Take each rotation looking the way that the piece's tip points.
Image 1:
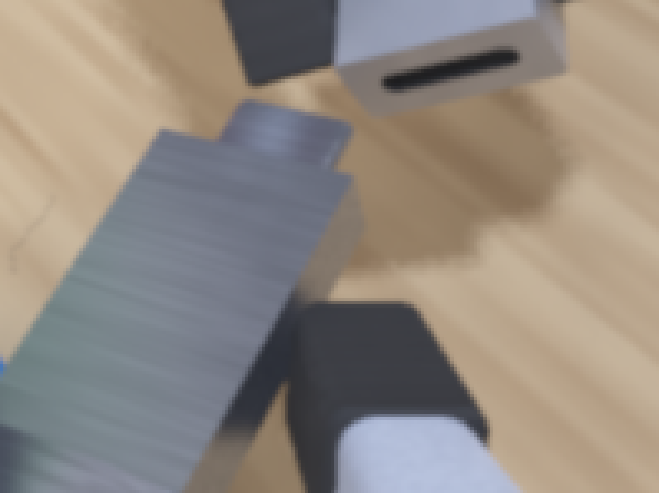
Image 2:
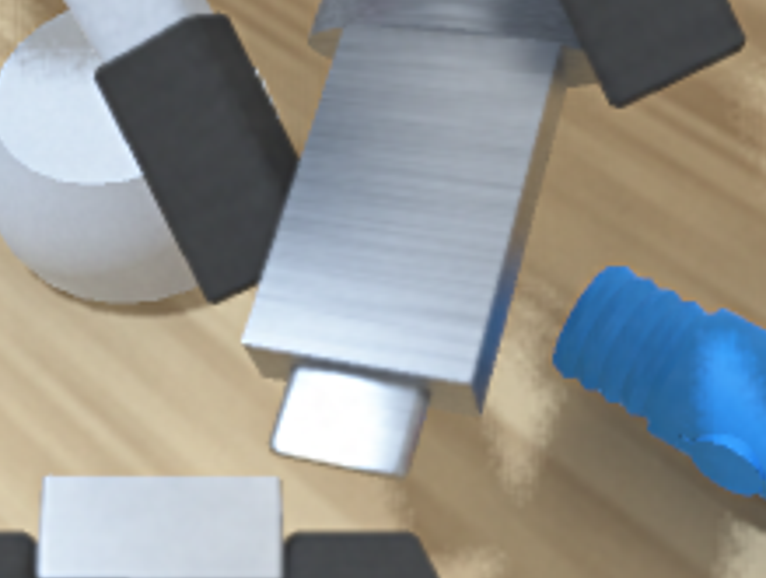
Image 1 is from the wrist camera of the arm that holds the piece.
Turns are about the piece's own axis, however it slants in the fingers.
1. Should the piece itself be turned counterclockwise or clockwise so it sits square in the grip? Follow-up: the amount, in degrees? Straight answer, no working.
Clockwise, 17.0°
